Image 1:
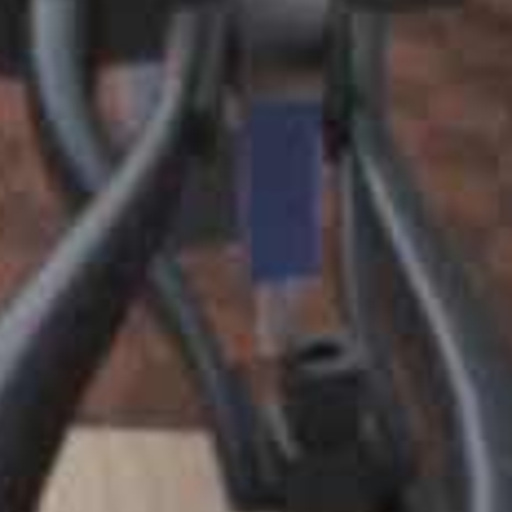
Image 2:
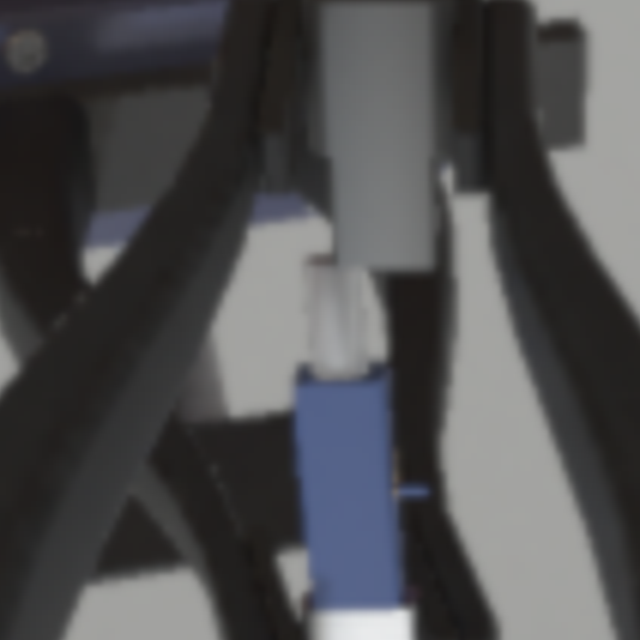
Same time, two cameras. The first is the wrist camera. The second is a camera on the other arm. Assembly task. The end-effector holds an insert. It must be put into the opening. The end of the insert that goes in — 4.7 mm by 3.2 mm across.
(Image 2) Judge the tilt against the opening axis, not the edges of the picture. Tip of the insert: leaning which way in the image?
Left

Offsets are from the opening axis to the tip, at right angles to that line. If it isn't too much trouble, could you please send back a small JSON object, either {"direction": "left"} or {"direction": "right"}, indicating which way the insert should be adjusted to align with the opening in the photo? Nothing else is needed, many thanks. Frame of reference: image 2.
{"direction": "right"}

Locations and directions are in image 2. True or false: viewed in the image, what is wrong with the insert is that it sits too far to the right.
False

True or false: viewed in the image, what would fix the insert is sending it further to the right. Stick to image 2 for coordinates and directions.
True

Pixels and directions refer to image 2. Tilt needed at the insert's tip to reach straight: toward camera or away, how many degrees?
Toward, 11.7°

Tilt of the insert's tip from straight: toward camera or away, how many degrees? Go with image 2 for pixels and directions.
Away, 11.7°

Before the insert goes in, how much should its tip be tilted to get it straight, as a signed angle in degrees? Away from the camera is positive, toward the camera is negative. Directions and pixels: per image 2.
-11.7°
